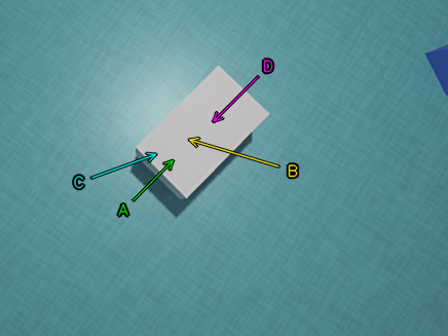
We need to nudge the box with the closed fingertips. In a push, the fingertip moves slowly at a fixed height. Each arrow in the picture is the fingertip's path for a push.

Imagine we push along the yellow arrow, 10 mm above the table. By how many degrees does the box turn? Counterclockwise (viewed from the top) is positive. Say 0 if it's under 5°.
0
